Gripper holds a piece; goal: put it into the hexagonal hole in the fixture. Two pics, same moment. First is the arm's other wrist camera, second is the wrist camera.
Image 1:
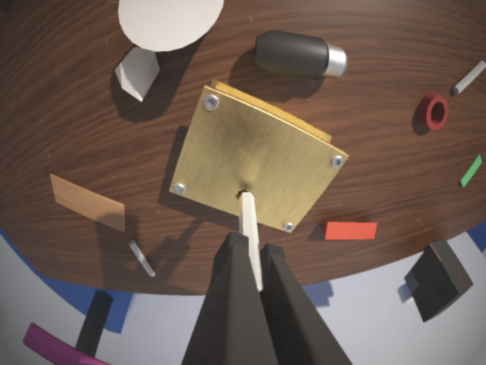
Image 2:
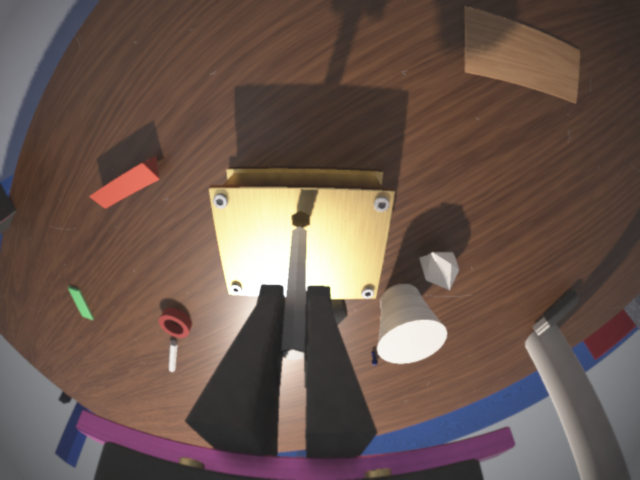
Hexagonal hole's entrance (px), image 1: [243, 196]
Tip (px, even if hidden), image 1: [246, 197]
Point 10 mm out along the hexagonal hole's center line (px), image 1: [243, 208]
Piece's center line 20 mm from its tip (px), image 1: [247, 221]
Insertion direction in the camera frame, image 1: [0.00, -0.55, 0.84]
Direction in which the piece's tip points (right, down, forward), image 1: [-0.01, -0.45, 0.89]
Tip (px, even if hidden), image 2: [299, 233]
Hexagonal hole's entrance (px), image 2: [300, 220]
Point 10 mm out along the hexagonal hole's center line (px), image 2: [299, 232]
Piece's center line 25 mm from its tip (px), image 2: [297, 275]
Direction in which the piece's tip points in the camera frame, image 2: [-0.02, -0.62, 0.79]
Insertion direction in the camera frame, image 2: [0.01, -0.53, 0.85]
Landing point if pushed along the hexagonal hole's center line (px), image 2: [300, 227]
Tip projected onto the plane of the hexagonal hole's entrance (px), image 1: [246, 191]

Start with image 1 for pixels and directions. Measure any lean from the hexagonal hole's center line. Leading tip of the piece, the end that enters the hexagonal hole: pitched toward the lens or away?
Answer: Away

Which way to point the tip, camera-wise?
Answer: Toward the camera.

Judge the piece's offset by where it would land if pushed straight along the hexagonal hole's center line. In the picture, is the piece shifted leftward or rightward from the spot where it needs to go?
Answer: It's shifted rightward.

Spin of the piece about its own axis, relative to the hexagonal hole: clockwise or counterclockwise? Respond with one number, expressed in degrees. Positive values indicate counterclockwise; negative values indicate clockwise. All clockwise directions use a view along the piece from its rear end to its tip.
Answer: -1

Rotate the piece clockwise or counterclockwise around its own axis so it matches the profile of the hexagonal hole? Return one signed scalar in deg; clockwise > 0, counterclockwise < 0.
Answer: -1

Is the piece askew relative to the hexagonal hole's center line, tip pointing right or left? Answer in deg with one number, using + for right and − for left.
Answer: -1

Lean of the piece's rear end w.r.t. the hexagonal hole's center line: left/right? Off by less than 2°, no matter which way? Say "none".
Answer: none

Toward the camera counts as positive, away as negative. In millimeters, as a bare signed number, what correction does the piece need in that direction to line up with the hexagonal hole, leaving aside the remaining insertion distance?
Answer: -3

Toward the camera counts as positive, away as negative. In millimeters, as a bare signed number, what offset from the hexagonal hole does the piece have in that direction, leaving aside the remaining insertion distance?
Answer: 3

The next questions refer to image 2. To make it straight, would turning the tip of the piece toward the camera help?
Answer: No

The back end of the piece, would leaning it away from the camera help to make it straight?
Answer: No
